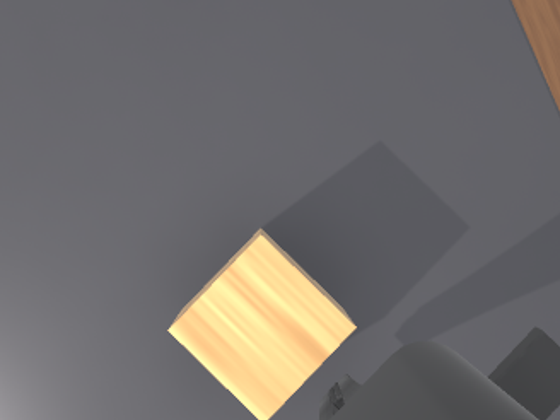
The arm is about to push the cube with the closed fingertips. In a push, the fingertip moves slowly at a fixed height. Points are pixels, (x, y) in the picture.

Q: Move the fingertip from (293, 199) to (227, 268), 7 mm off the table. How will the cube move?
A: It slides, and turns counterclockwise by about 40° (seen from above).
